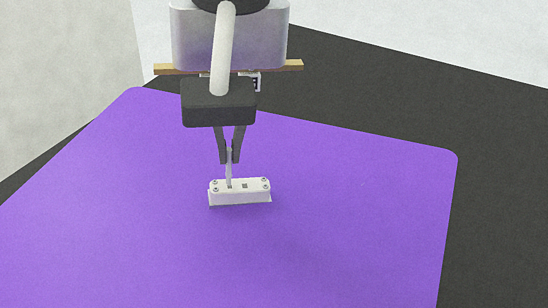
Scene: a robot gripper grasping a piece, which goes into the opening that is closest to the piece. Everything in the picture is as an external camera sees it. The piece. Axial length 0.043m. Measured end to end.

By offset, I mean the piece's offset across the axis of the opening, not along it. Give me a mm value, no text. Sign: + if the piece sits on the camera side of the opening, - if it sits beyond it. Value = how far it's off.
-2.8
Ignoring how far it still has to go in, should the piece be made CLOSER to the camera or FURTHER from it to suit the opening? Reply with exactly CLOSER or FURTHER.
CLOSER
